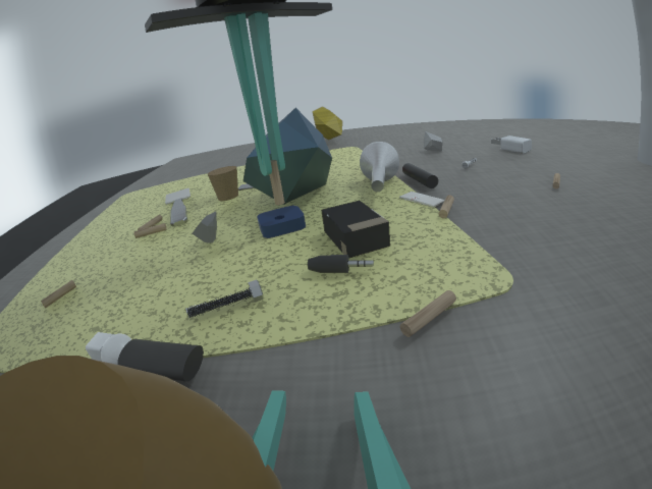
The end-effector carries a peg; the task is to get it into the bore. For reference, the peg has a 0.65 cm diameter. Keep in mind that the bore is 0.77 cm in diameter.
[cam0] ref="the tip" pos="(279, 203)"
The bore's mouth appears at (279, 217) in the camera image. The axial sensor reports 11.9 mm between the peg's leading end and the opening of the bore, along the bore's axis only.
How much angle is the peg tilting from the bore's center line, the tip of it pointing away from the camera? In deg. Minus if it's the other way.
0
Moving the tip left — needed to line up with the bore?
Yes
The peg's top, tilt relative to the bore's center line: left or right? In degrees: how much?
0°
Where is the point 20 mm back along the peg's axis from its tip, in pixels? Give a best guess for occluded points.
(274, 176)
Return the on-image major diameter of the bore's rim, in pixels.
11
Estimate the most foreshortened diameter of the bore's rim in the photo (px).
4
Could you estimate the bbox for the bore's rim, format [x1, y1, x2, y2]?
[274, 215, 284, 219]
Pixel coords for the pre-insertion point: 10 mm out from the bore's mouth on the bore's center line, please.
(277, 204)
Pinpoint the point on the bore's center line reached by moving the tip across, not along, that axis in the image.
(276, 202)
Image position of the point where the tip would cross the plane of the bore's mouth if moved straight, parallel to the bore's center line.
(283, 218)
